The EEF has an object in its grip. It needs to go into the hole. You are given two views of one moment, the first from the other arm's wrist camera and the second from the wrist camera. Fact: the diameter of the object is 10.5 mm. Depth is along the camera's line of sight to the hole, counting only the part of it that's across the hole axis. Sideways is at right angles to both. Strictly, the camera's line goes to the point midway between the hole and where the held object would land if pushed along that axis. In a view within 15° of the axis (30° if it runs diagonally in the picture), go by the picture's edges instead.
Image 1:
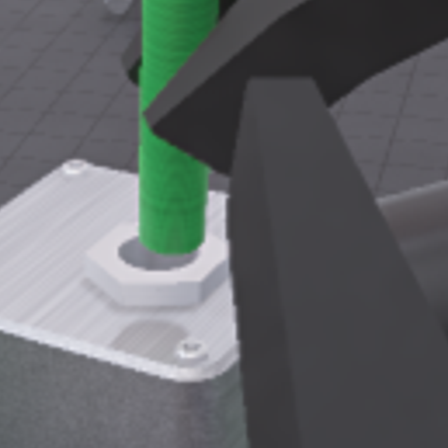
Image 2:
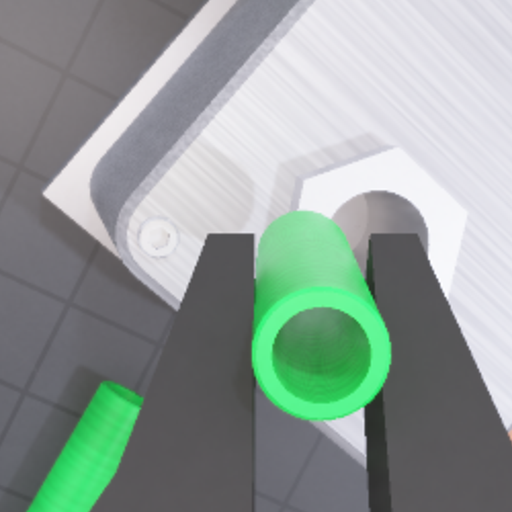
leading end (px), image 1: (171, 234)
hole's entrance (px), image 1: (158, 251)
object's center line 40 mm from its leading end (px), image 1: (180, 10)
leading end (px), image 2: (303, 256)
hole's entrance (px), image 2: (376, 245)
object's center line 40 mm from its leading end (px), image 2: (317, 336)
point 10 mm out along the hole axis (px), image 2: (401, 259)
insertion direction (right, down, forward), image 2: [-0.20, -0.20, 0.96]
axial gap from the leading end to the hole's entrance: 8.8 mm
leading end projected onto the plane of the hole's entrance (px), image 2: (286, 244)
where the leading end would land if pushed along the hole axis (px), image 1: (172, 283)
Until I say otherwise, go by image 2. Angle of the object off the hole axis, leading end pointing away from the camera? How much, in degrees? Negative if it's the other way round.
+10
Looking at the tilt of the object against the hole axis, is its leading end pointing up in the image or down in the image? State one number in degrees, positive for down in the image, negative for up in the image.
-6
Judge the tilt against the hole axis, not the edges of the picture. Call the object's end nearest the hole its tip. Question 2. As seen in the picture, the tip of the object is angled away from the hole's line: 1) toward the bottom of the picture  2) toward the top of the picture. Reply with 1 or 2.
2
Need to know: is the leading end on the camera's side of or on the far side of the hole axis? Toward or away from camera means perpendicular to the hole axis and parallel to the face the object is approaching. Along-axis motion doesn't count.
camera's side
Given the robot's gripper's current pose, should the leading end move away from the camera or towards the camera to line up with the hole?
away
